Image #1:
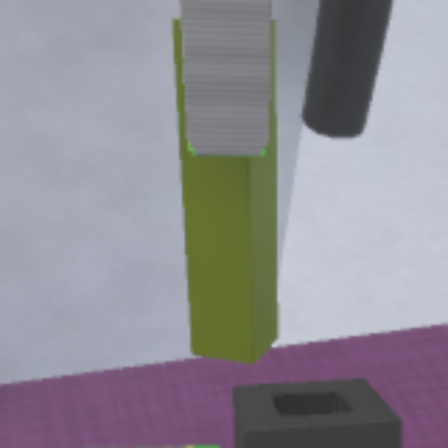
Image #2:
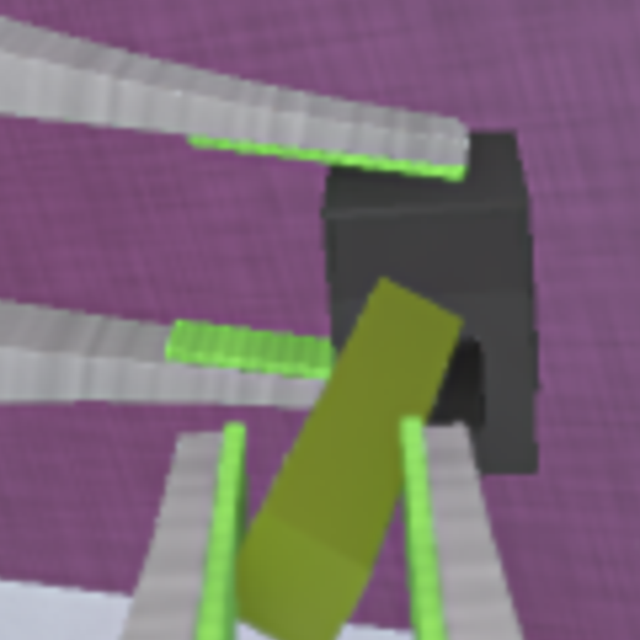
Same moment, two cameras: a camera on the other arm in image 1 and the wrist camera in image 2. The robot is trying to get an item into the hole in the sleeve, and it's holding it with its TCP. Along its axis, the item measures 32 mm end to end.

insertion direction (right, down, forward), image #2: [0.03, -0.19, 0.98]
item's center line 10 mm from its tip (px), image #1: (232, 256)
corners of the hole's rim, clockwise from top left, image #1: (271, 393), (339, 389), (354, 411), (280, 416)
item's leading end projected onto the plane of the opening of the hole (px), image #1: (237, 412)
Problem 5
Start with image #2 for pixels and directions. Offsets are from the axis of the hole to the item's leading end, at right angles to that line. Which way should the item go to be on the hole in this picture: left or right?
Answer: right
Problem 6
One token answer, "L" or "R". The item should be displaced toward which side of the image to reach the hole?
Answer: R
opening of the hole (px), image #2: (434, 387)
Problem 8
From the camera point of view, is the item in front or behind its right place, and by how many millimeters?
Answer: In front, 8 mm
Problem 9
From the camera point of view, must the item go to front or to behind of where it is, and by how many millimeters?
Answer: To behind, 8 mm
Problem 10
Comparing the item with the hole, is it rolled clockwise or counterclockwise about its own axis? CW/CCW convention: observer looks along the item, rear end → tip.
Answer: clockwise
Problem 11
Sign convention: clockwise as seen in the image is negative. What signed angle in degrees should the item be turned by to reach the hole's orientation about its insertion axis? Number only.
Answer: 29
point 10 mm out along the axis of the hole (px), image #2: (436, 451)
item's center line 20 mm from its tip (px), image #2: (342, 472)
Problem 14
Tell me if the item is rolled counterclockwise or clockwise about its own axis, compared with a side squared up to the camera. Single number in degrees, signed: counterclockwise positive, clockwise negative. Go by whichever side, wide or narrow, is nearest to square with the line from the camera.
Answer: -3
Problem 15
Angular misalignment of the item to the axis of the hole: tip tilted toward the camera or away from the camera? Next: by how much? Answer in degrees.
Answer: 0°
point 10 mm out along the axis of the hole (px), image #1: (310, 316)
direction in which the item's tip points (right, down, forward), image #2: [0.22, -0.19, 0.96]
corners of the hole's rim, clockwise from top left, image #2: (382, 345), (480, 339), (486, 430), (389, 435)
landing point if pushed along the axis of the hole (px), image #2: (404, 294)
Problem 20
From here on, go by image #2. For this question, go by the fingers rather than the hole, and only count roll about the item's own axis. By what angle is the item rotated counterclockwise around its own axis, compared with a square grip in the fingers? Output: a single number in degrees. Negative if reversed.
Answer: -26
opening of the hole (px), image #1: (311, 402)
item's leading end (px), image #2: (403, 335)
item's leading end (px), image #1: (235, 345)
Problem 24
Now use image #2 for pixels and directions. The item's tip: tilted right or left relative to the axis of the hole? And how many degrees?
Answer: 11° right
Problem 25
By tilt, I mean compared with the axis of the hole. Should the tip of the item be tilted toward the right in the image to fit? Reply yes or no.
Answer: no
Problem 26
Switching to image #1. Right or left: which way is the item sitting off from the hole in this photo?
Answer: left
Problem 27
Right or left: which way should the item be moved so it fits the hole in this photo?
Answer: right
